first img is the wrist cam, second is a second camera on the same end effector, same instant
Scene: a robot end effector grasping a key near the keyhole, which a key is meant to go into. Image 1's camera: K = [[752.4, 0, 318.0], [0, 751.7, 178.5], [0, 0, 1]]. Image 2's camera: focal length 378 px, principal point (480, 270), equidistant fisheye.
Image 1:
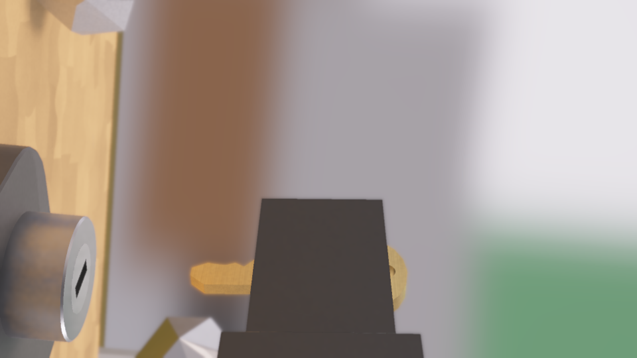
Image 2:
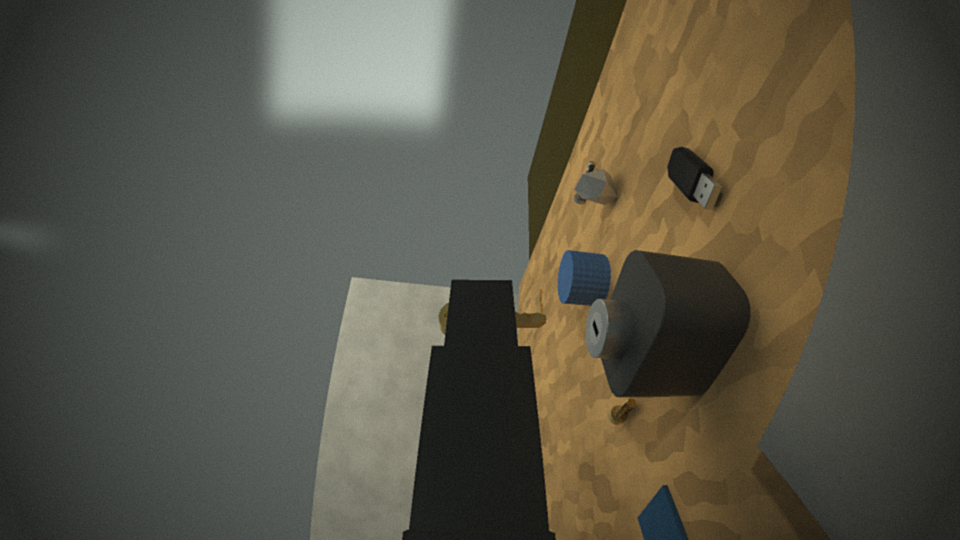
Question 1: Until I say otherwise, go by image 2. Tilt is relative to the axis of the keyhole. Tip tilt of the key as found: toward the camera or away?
As found, the tip is tilted 4° toward the camera.
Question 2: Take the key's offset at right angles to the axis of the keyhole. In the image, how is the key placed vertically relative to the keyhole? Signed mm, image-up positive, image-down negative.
+2.2 mm
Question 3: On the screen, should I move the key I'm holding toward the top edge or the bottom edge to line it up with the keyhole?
bottom
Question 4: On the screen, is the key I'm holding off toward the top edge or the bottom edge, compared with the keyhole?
top
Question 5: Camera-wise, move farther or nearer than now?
Nearer
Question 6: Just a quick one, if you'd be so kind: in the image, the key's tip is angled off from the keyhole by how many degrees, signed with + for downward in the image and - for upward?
-5°
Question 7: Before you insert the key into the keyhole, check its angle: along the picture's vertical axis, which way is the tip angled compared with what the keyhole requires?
Up
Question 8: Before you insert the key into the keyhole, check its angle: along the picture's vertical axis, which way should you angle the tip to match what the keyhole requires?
Down
